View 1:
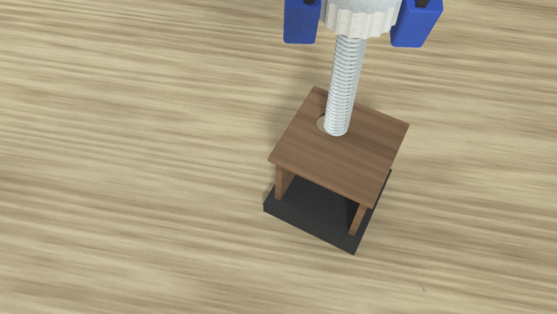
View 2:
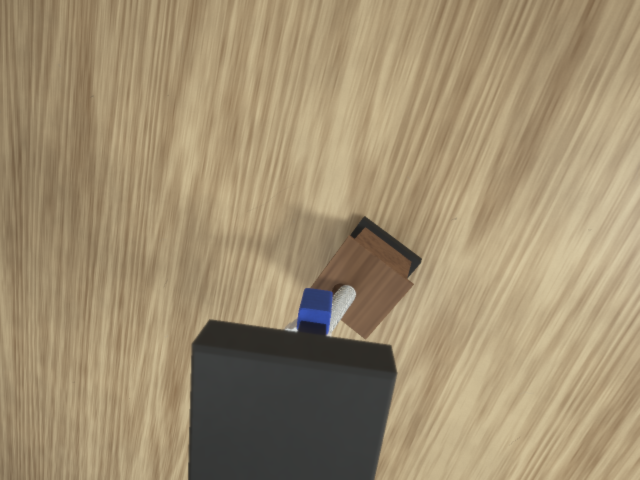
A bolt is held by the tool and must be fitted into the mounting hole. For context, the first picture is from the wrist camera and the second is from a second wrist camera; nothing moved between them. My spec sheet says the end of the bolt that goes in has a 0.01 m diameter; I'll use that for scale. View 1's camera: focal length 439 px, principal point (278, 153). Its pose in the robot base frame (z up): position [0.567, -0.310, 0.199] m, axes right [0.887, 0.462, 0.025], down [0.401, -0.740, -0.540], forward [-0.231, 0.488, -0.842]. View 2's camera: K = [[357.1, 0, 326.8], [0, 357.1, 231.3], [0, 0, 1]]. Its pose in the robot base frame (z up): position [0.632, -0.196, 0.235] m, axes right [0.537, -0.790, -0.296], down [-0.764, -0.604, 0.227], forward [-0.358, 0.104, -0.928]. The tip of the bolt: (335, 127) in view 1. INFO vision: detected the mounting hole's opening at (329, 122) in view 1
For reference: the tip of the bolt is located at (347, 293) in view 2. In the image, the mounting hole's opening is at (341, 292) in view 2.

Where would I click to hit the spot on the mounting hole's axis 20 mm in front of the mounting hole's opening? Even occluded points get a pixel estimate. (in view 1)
(336, 90)
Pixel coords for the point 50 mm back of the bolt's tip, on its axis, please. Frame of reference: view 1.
(354, 25)
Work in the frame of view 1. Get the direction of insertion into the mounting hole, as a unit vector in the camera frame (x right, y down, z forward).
[-0.03, 0.54, 0.84]
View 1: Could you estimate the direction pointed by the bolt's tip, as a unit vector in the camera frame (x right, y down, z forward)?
[-0.01, 0.58, 0.82]
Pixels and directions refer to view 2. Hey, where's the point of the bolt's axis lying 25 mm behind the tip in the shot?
(332, 312)
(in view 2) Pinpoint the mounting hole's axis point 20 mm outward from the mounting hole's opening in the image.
(331, 307)
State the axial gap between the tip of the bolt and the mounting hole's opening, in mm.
3 mm
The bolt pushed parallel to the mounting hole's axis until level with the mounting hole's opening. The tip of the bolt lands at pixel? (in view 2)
(348, 291)
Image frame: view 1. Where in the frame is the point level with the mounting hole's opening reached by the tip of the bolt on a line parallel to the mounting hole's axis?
(334, 130)
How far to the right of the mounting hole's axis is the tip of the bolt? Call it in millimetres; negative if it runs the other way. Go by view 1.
3
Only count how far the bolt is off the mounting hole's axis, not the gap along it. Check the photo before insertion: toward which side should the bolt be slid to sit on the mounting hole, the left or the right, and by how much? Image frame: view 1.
The left, 3 mm
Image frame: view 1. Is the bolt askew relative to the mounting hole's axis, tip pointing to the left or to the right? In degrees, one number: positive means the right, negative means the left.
1
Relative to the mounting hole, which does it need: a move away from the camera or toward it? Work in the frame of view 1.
away
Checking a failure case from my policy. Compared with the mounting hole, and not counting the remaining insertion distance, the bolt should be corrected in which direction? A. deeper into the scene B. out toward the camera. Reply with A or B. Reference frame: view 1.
A
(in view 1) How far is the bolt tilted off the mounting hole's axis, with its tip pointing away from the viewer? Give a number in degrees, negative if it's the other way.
-2
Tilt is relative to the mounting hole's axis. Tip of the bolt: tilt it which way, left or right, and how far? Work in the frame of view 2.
3° to the left
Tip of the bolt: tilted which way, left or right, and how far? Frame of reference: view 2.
3° to the right
